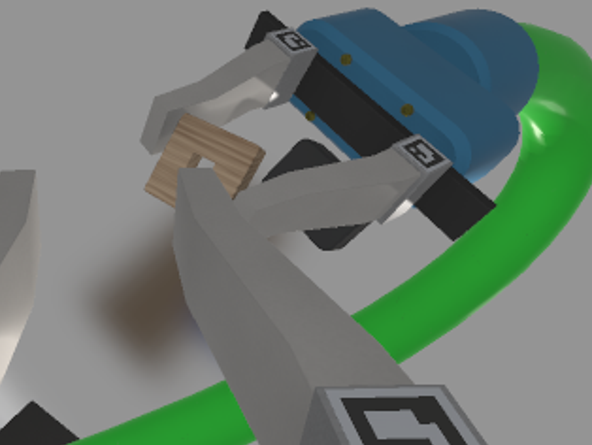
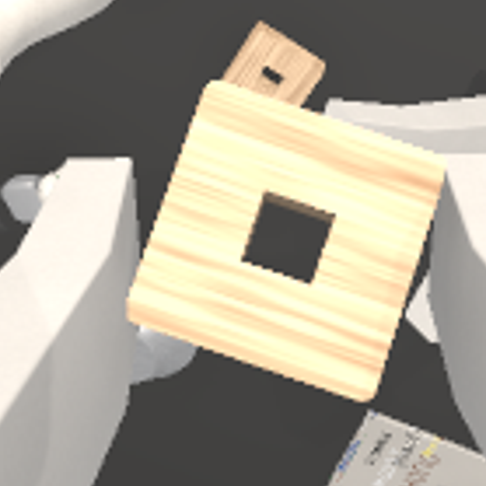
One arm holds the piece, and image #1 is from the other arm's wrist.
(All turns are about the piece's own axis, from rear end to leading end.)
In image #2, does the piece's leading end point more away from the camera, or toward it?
Away
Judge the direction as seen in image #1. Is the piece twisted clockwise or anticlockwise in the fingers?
Anticlockwise
